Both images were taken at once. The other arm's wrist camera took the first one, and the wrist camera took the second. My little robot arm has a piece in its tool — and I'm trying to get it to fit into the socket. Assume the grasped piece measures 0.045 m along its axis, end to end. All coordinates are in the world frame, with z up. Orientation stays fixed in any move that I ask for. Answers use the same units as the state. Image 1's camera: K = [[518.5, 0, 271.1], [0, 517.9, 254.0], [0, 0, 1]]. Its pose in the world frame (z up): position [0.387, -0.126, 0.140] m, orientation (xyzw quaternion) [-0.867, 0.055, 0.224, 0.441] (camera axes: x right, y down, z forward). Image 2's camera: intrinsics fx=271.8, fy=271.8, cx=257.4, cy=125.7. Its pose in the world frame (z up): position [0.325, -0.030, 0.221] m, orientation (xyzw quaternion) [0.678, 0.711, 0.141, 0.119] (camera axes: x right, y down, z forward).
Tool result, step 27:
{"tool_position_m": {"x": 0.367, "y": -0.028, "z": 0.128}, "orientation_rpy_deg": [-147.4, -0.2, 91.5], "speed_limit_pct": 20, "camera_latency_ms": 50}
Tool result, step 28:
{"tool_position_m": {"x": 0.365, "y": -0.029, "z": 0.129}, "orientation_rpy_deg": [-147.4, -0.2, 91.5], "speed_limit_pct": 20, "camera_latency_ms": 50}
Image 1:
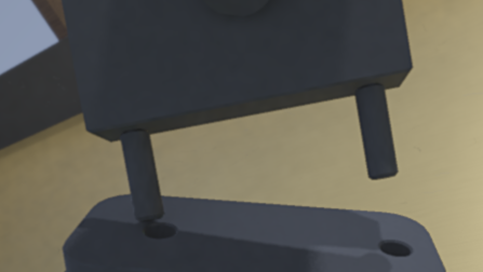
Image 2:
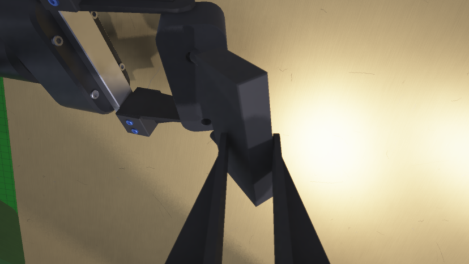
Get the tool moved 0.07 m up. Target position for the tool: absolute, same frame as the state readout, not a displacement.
{"x": 0.365, "y": -0.029, "z": 0.199}

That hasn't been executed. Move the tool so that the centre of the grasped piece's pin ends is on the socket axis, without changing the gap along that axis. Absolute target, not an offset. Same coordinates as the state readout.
{"x": 0.368, "y": -0.032, "z": 0.128}

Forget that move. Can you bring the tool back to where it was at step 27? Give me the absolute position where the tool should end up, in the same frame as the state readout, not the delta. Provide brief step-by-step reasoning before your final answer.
Now at {"x": 0.365, "y": -0.029, "z": 0.129}
Move by {"x": 0.002, "y": 0.001, "z": -0.001}
x: 0.365 + 0.002 = 0.367
y: -0.029 + 0.001 = -0.028
z: 0.129 - 0.001 = 0.128
Answer: {"x": 0.367, "y": -0.028, "z": 0.128}
